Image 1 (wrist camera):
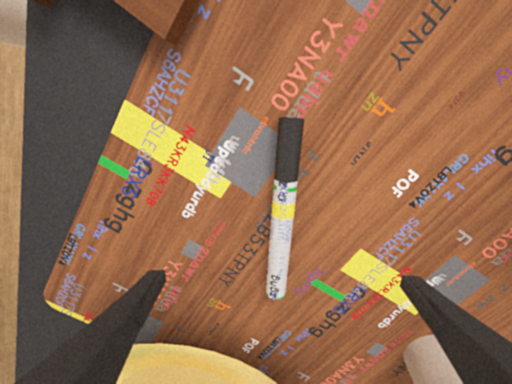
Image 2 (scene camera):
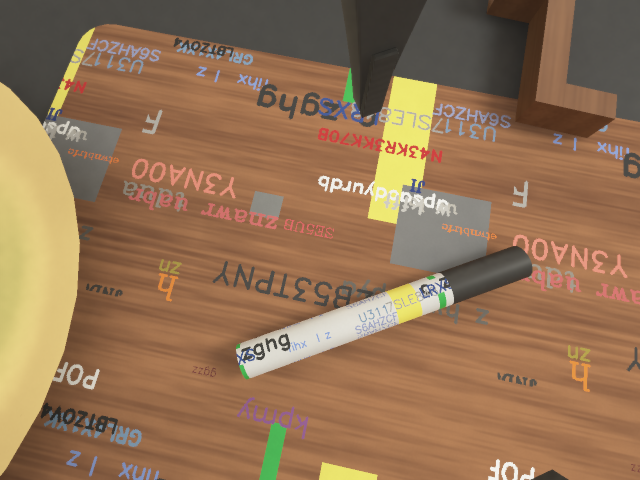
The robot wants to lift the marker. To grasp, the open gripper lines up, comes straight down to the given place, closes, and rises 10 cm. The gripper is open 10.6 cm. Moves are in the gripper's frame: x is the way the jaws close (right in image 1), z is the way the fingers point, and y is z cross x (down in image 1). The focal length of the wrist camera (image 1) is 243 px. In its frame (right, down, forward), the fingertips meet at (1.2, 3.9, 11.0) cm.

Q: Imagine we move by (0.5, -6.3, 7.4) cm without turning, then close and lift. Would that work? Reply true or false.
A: true

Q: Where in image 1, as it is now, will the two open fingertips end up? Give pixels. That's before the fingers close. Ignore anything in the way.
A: (203, 118) and (368, 119)

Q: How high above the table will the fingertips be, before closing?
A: 0.4 cm
